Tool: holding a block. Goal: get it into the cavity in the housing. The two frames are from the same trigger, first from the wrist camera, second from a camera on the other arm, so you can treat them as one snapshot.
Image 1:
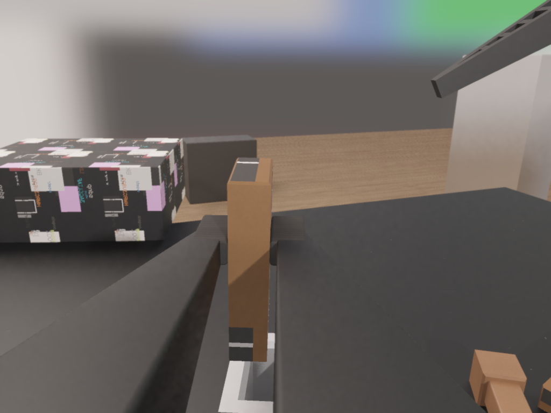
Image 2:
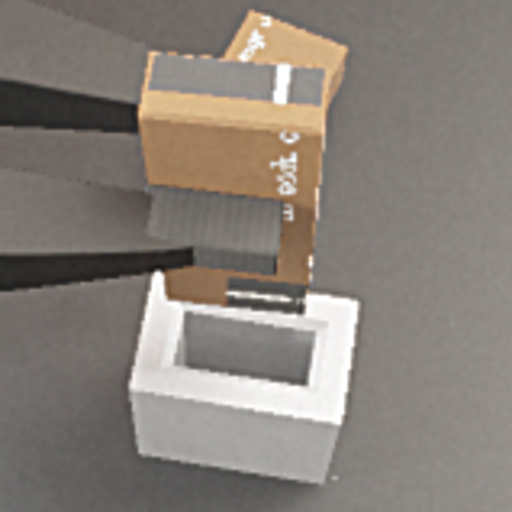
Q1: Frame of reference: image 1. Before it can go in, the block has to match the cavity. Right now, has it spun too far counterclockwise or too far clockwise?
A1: counterclockwise
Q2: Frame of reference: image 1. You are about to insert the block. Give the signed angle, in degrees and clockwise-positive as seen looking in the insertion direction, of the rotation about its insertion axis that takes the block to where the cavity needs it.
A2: +2°
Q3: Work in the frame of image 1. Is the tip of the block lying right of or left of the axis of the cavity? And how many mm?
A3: 5.8 mm left
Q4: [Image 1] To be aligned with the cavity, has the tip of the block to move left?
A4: no
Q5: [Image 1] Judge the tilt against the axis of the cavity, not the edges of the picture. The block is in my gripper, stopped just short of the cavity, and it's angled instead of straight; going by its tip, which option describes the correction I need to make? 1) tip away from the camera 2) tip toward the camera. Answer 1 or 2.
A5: 2
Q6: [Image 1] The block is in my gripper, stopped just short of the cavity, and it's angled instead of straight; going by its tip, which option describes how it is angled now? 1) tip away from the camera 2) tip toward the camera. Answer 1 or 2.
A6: 1
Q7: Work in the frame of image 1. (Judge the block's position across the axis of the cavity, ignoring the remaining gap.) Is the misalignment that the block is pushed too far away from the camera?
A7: No
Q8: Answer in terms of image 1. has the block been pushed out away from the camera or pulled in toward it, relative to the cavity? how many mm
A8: pulled in toward the camera, 2.2 mm
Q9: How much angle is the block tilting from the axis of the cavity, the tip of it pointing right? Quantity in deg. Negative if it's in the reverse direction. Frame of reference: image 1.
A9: -1
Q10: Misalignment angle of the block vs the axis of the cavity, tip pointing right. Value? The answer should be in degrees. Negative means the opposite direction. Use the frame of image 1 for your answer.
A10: -1
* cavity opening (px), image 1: x=266, y=368
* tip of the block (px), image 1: x=250, y=335
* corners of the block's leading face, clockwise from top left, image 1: x=239, y=313, x=267, y=314, x=264, y=361, x=231, y=360
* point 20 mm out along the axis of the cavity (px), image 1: x=267, y=321
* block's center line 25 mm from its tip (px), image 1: x=251, y=273
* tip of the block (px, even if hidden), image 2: x=239, y=283
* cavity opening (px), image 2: x=245, y=344
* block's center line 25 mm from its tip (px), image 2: x=237, y=217
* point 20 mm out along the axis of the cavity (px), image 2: x=249, y=299
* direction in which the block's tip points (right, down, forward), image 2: [0.02, 0.36, 0.93]
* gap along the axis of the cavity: 15.7 mm
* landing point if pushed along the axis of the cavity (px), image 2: x=237, y=319
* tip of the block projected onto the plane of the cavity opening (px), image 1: x=251, y=372
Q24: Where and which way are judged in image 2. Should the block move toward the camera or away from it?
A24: toward
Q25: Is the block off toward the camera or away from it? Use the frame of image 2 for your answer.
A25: away
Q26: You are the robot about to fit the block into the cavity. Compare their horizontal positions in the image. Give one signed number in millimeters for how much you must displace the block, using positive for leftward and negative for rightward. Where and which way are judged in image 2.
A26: -2.2 mm
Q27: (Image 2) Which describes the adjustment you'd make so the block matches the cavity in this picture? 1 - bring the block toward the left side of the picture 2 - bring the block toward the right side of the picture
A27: 2
